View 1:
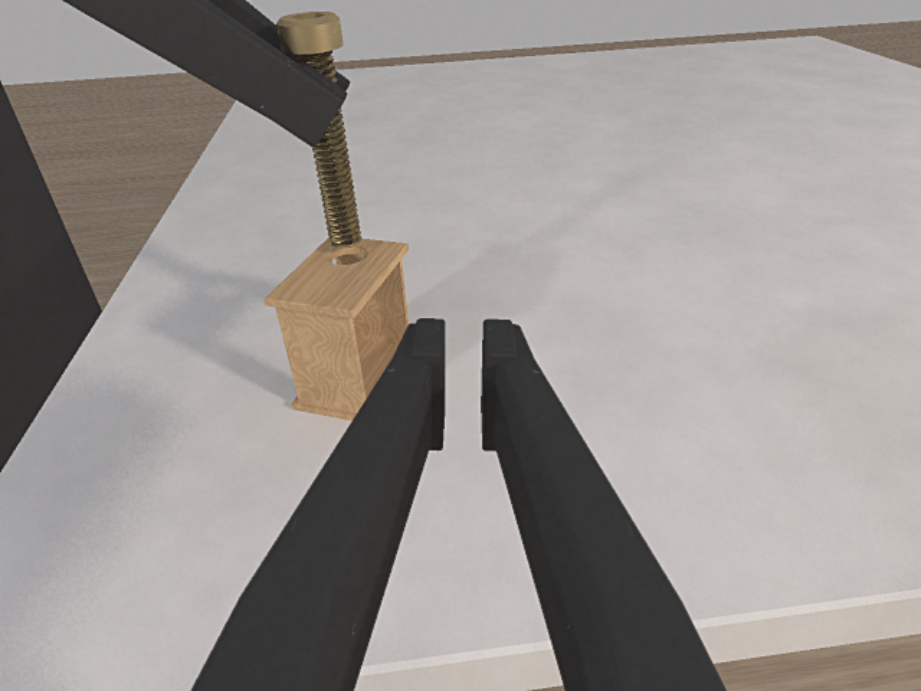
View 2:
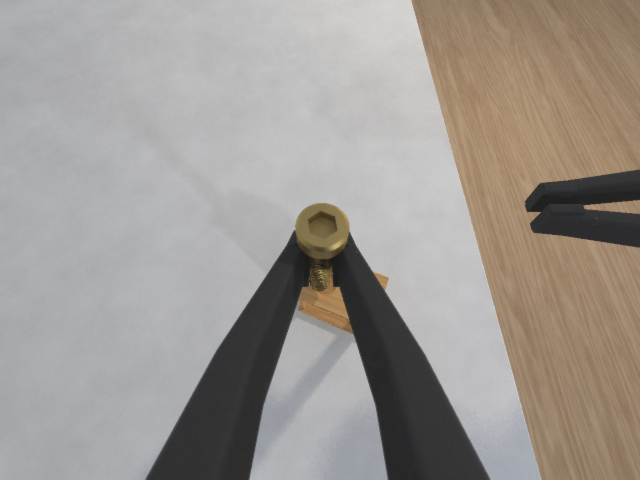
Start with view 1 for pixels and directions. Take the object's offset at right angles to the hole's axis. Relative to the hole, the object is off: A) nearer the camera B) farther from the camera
B
